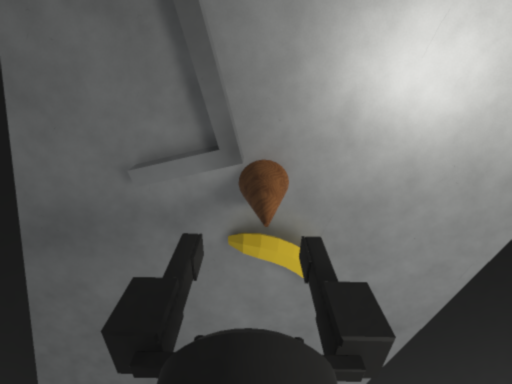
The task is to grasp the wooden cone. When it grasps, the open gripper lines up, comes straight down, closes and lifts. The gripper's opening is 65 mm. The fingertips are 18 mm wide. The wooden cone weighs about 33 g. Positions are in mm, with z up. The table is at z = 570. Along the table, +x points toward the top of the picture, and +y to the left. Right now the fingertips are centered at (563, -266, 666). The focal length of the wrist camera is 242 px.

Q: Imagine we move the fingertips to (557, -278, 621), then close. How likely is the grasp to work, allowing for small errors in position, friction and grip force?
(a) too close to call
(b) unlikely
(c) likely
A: c
